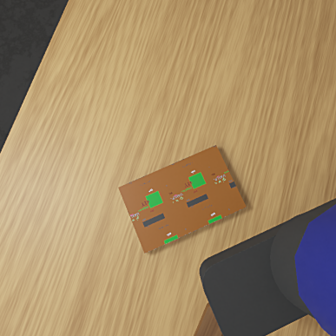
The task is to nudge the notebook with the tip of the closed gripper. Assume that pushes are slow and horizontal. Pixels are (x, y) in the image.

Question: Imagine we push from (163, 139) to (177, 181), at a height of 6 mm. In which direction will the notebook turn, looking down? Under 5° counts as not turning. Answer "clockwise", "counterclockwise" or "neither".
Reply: neither
